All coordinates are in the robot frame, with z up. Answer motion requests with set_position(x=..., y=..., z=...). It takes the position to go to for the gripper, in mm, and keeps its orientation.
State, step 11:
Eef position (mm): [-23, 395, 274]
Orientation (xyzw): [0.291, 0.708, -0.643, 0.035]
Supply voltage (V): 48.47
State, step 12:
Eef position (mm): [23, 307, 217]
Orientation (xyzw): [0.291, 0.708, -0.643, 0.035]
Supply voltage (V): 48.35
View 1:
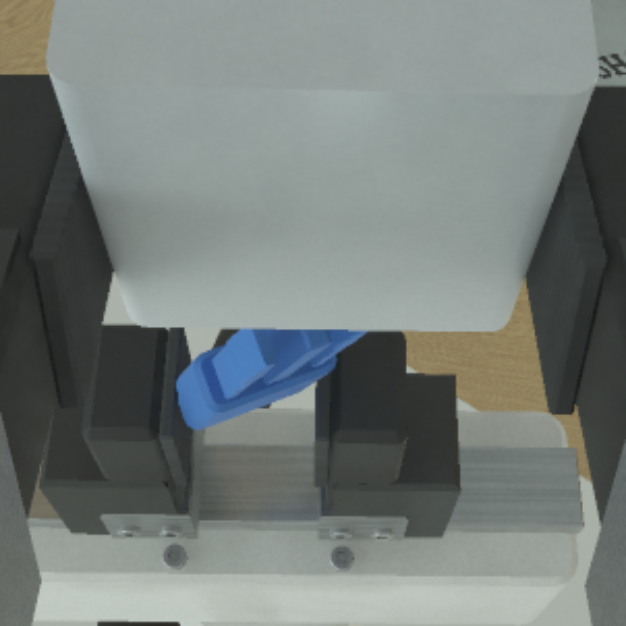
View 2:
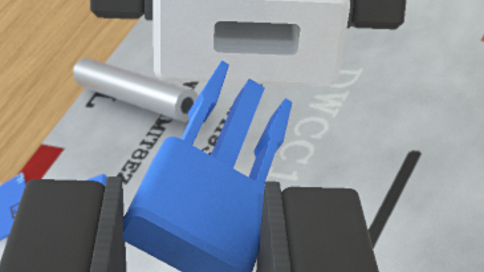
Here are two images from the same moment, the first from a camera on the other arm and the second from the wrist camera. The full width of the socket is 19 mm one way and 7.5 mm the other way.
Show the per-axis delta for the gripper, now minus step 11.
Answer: [46, -88, -57]
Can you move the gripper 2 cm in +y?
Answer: set_position(x=23, y=327, z=217)
